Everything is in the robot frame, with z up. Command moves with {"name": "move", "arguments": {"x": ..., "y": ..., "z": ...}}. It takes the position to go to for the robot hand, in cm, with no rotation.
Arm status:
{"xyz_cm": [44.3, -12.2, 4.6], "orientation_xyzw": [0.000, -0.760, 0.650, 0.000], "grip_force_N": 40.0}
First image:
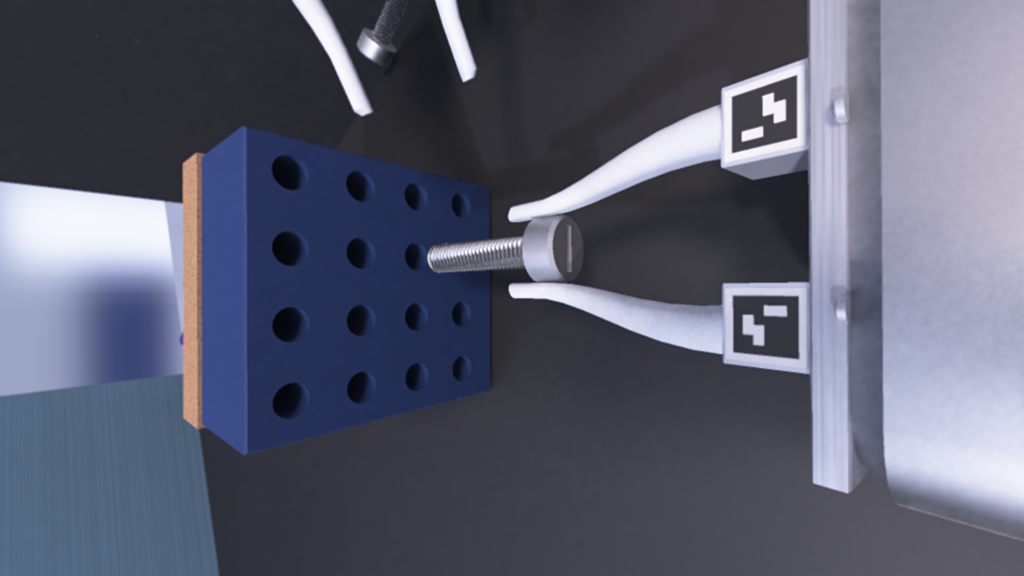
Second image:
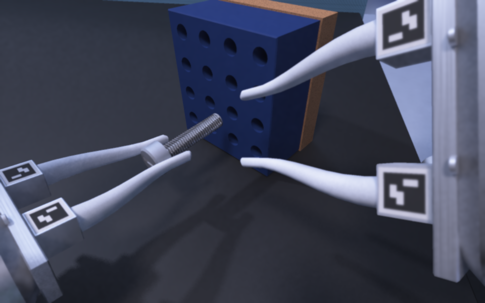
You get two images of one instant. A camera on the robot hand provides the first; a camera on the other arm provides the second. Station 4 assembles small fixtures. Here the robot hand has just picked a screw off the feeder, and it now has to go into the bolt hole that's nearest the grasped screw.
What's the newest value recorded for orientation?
[0.000, -0.760, 0.650, 0.000]

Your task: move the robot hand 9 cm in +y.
{"name": "move", "arguments": {"x": 44.3, "y": -3.2, "z": 4.6}}
